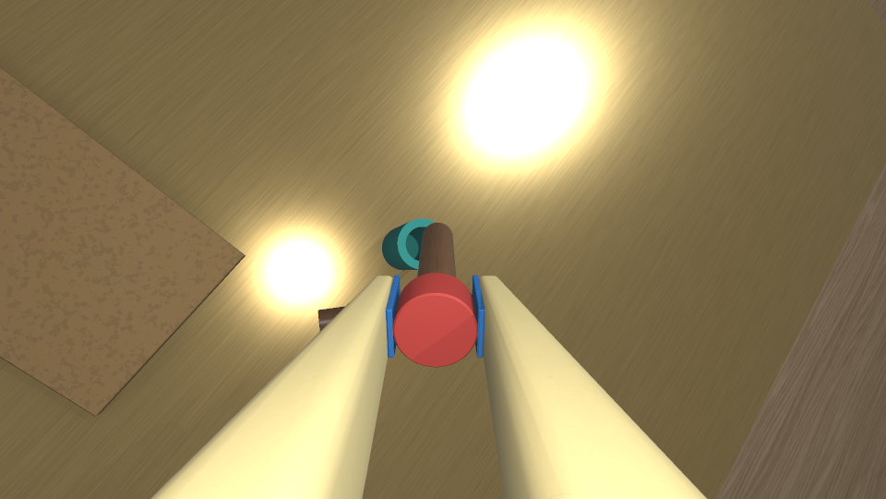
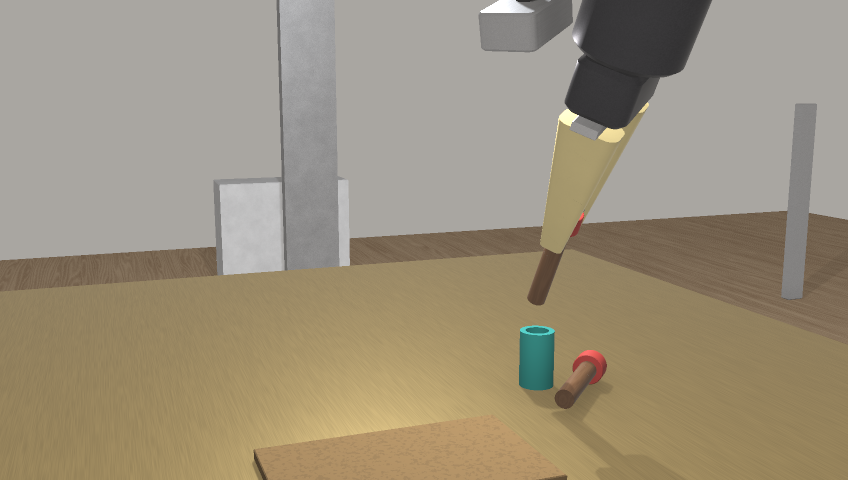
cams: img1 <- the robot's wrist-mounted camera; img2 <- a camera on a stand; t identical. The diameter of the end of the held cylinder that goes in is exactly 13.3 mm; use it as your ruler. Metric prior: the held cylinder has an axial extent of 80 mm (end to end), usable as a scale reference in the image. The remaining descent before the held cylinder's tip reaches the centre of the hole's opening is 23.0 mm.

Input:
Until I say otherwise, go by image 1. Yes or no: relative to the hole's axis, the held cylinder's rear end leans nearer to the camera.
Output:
yes

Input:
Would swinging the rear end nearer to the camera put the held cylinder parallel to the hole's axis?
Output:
no

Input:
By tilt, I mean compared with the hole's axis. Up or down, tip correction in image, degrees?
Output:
Down 18°

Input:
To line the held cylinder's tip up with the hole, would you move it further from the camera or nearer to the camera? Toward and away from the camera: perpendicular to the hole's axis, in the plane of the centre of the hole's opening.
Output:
nearer

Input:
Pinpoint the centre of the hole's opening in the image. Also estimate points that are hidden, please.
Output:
(422, 244)

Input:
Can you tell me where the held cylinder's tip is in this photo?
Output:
(437, 237)

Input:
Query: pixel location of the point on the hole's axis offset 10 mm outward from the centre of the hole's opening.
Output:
(428, 242)

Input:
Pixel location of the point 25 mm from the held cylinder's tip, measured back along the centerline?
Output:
(437, 257)

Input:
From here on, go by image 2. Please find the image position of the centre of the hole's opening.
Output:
(537, 330)

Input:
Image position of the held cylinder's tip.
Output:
(536, 299)

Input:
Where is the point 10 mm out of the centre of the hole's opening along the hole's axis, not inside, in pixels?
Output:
(537, 317)

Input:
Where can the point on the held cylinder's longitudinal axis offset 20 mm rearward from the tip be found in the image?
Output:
(543, 278)

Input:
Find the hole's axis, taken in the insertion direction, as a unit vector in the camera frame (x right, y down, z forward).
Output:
[0.00, 0.98, 0.18]

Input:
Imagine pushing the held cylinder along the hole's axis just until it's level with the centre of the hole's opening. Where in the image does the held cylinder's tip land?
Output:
(535, 329)

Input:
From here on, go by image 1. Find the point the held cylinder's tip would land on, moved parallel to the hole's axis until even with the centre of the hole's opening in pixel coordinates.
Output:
(423, 240)
